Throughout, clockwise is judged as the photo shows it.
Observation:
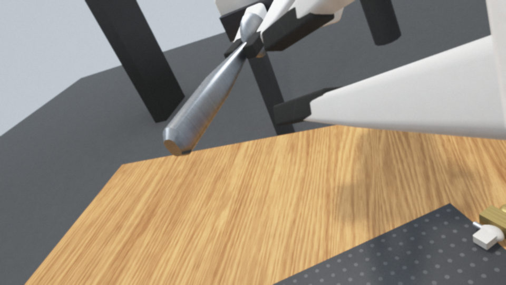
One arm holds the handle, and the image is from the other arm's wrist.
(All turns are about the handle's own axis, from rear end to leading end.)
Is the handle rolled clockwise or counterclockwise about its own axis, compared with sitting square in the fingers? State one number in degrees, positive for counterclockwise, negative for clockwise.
+8
